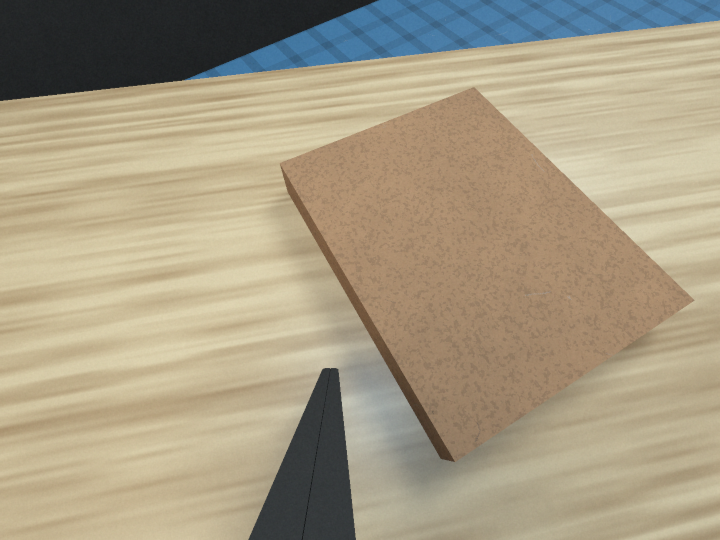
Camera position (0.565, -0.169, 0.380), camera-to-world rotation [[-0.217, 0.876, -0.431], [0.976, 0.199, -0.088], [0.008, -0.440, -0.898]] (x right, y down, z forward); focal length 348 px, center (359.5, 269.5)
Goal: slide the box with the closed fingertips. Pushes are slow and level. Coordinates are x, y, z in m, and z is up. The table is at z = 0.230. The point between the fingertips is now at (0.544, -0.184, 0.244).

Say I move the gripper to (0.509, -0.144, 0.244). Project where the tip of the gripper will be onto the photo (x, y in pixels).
(444, 308)

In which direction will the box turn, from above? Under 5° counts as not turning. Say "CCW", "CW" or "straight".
CCW

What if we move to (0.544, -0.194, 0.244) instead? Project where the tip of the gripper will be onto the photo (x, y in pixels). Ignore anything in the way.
(305, 366)
